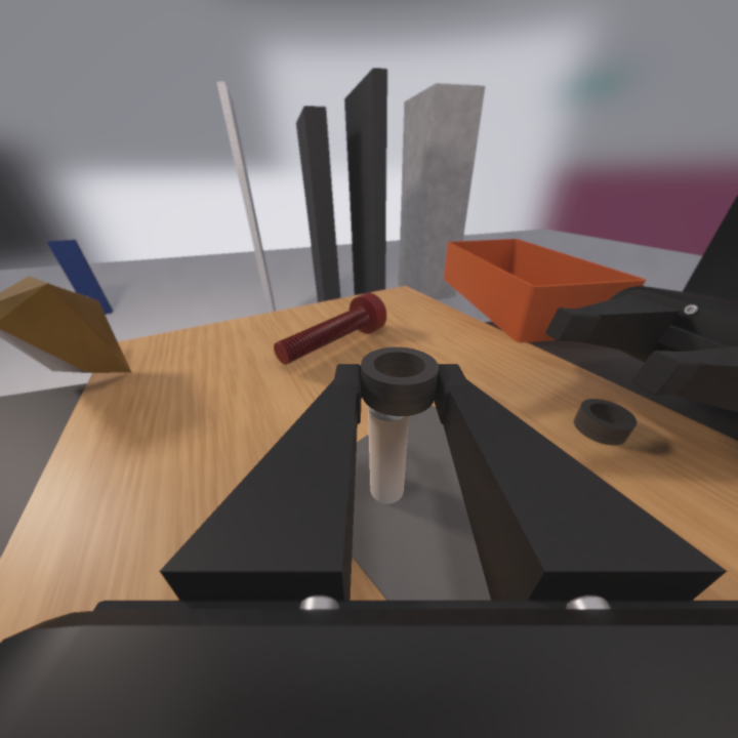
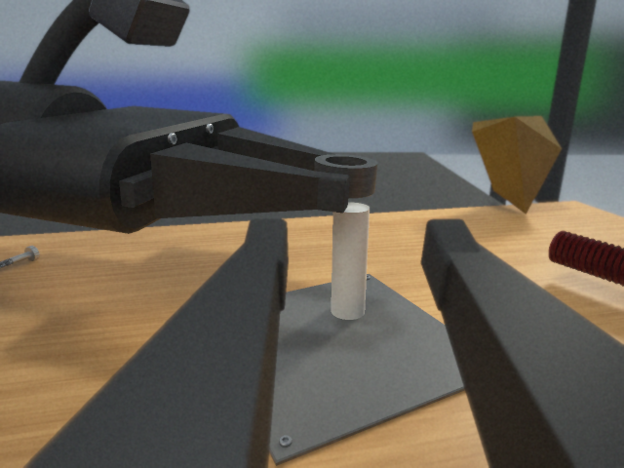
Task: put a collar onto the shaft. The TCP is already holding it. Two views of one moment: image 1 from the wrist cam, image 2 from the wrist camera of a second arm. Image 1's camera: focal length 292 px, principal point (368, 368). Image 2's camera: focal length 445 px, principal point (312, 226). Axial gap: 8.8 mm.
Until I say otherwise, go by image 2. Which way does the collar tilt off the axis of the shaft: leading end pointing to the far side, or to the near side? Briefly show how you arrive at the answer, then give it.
If it were straight, the collar would be seen about 76° from end-on
It's seen about 74° from end-on
Its tail end leans 76 - 74 = 2° to the near side, so its leading end points to the far side
Answer: far side
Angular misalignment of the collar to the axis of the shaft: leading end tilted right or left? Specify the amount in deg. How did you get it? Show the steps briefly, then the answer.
Leading end at (344, 189)
10 mm back along its center line: (345, 167)
If it were straight, that would be at (344, 167)
The difference has a component of 1.0 px right
At about 2.3 px/mm, that's 1.0 / 2.3 = 0.4 mm
Its tail end leans asin(0.4 / 10) = 2° that way, so its leading end points left
Answer: 2° left
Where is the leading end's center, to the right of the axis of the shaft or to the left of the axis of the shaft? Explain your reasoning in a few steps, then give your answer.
Leading end at (344, 189), shaft at (351, 207)
Gap along the axis ≈ 8.8 mm
Pushed straight on, it lands at (343, 208)
Its miss has a component of 7.8 px left
Scale that way ≈ 2.22 px/mm
Offset = 7.8 / 2.22 = 3.5 mm
Answer: left
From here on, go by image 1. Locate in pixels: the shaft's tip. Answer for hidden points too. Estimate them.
(388, 406)
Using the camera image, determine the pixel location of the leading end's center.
(397, 393)
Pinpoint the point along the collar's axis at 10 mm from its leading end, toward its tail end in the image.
(399, 370)
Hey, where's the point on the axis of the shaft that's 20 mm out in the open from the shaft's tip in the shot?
(389, 364)
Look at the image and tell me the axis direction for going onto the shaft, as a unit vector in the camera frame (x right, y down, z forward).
[0.02, 0.84, 0.55]
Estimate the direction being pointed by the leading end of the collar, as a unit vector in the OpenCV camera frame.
[0.00, 0.86, 0.50]
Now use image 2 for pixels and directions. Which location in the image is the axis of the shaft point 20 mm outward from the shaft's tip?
(352, 163)
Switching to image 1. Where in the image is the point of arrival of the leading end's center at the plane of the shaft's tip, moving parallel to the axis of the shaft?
(396, 411)
